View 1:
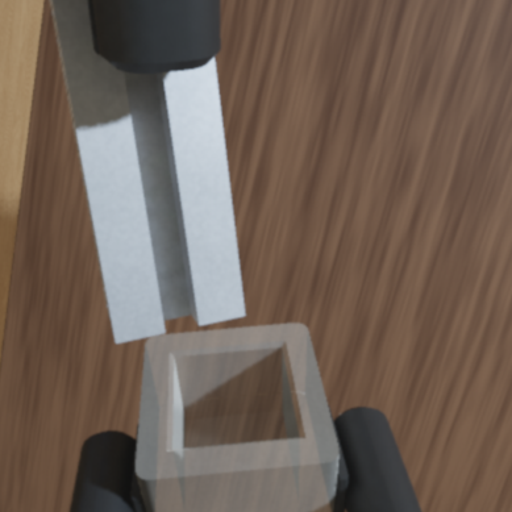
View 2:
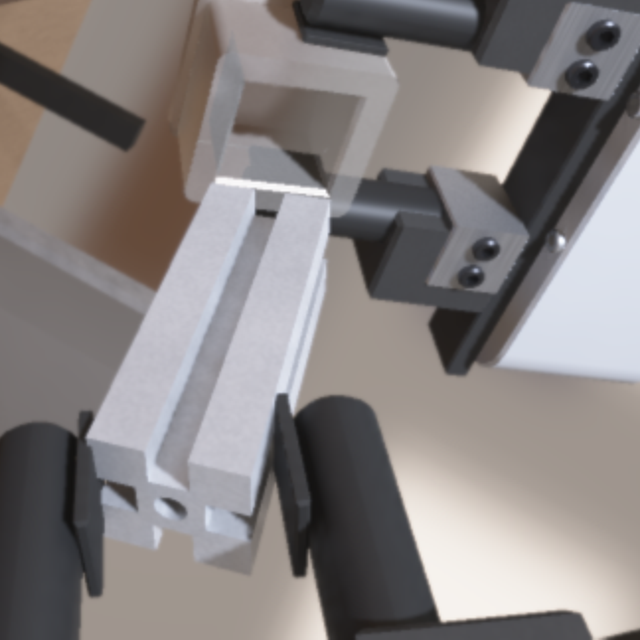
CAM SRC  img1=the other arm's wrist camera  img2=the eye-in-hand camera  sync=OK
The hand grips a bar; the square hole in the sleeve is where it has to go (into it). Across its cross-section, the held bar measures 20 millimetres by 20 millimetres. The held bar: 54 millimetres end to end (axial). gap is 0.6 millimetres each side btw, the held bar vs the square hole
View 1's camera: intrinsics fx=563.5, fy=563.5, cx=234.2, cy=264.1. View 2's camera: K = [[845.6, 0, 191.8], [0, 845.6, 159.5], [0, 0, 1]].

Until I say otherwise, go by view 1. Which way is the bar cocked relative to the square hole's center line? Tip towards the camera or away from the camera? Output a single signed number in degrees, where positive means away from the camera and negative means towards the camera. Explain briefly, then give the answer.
If it were straight, the bar would be seen about 50° from end-on
It's seen about 72° from end-on
Its back end leans 72 - 50 = 22° away from the camera, so its tip points towards the camera
Answer: -22

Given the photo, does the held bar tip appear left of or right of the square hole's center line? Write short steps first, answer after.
Tip at (170, 310), square hole at (231, 390)
Gap along the axis ≈ 16.9 mm
Pushed straight in, it lands at (181, 379)
Its miss has a component of 47.9 px left
Scale that way ≈ 5.5 px/mm
Offset = 47.9 / 5.5 = 8.7 mm
Answer: left

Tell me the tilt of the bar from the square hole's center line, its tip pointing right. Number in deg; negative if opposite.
1

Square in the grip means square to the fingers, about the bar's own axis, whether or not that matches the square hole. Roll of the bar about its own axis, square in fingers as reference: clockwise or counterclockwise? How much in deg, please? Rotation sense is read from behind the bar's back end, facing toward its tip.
clockwise, 1°

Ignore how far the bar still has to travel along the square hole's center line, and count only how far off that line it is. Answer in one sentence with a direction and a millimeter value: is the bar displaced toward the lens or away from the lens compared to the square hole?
It is displaced 4.4 mm away from the lens.

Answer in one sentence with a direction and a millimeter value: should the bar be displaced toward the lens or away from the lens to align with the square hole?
It should be displaced 4.4 mm toward the lens.

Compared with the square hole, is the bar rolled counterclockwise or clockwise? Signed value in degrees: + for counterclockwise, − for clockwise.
14

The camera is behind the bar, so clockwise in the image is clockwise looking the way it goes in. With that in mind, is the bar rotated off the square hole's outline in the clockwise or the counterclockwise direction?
It's rotated off in the counterclockwise direction.
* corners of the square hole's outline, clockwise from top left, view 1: (173, 354), (282, 344), (299, 434), (171, 446)
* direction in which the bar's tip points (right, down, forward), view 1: [0.12, 0.96, 0.26]
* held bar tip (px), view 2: (269, 238)
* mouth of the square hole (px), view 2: (288, 141)
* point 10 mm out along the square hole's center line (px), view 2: (297, 174)
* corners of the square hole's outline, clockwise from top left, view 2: (245, 84), (361, 100), (326, 192), (218, 180)
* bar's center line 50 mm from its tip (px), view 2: (179, 484)
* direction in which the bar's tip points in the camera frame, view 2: [0.29, -0.54, 0.79]
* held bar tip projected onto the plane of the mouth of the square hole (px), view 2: (255, 177)

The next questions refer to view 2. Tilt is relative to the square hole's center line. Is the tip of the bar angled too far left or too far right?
Too far right

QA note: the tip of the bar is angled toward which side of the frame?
Right

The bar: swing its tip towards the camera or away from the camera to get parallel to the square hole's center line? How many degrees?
towards, 8°

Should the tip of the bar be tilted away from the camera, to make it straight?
No

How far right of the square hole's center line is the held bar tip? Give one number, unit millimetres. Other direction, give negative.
-7.4

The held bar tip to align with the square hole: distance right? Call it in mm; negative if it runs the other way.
7.4
